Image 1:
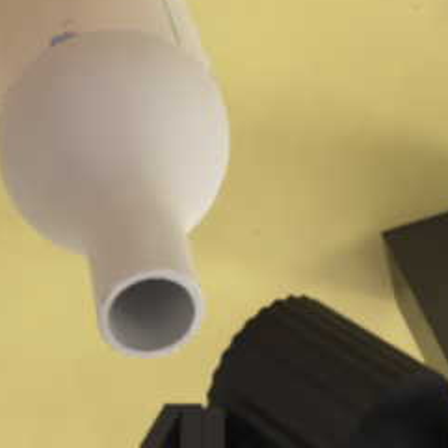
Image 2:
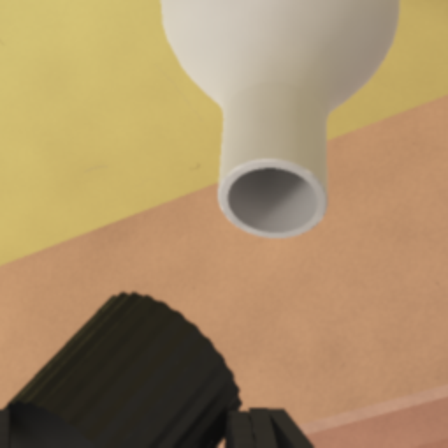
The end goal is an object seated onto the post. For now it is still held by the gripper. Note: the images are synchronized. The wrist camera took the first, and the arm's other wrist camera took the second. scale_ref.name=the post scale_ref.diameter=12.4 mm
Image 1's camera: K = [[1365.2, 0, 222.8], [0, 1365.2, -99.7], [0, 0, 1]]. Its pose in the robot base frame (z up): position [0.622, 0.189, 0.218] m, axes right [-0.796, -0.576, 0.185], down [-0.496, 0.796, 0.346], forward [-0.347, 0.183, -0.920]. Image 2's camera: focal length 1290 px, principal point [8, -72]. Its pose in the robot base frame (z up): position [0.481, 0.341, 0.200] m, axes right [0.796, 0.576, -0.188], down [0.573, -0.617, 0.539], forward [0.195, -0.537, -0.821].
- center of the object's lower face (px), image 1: [272, 379]
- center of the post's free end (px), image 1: [151, 315]
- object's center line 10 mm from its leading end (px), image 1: [343, 427]
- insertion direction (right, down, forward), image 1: [-0.18, -0.35, 0.92]
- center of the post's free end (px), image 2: [272, 200]
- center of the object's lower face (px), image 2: [169, 361]
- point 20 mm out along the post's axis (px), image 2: [268, 341]
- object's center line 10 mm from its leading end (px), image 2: [111, 427]
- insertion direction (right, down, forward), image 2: [0.19, -0.54, 0.82]
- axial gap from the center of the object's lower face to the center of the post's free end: 19.8 mm
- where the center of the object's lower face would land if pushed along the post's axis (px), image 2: [184, 225]
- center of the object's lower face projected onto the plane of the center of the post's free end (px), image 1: [234, 263]

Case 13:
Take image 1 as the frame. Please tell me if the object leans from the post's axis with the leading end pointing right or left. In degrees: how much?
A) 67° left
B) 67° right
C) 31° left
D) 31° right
C

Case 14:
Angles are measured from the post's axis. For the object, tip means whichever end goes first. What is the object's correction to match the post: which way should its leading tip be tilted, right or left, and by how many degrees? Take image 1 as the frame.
Right, 31 degrees

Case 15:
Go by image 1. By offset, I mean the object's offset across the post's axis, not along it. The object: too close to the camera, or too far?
Too close

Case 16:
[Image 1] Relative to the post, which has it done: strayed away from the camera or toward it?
toward

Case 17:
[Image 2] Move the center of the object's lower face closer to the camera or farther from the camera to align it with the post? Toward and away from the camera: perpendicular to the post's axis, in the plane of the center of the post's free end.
closer
